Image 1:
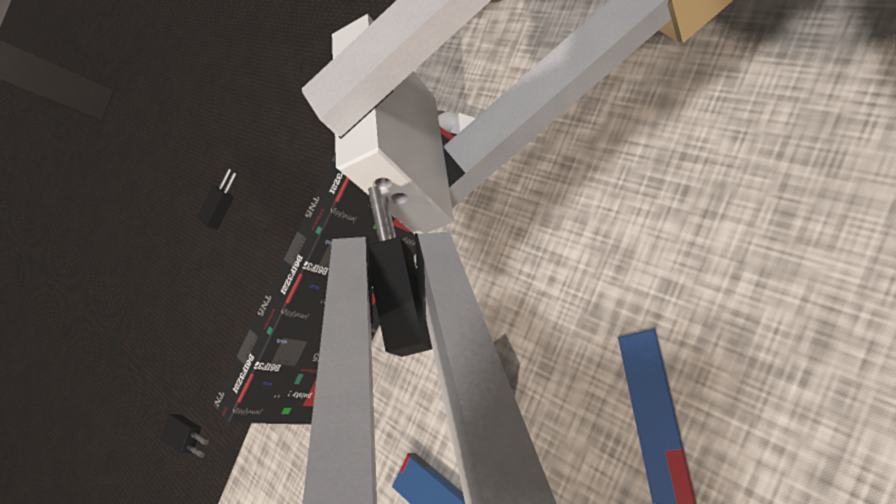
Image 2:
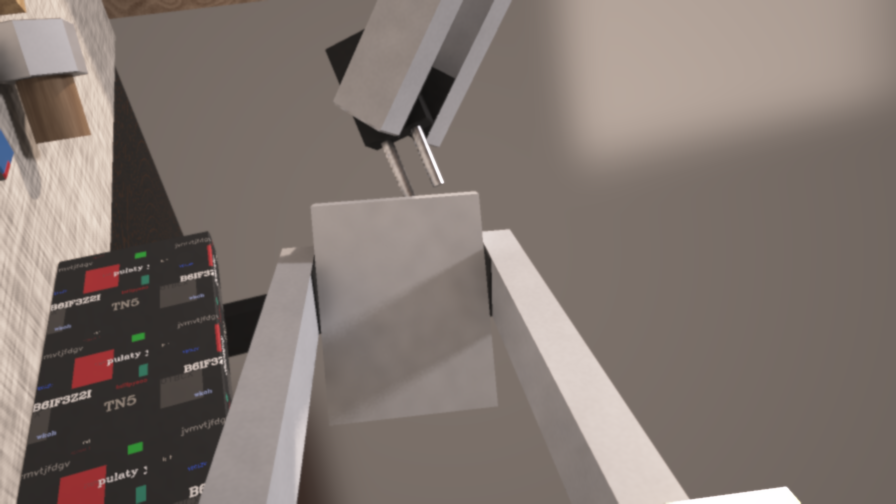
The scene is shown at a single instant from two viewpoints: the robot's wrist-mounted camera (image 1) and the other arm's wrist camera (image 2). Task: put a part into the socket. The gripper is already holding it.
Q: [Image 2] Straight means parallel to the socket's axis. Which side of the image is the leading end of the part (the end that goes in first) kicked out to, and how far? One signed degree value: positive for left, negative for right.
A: -18°
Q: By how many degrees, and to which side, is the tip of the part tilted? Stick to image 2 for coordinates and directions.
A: 18° to the right
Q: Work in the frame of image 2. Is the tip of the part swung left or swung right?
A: It's swung right.
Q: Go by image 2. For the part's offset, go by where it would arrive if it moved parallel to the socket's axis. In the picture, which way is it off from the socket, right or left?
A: right
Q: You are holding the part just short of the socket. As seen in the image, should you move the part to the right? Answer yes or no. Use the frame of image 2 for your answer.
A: No
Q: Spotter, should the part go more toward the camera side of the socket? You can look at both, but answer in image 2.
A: Yes
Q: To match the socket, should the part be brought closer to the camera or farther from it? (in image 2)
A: Closer
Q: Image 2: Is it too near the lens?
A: No
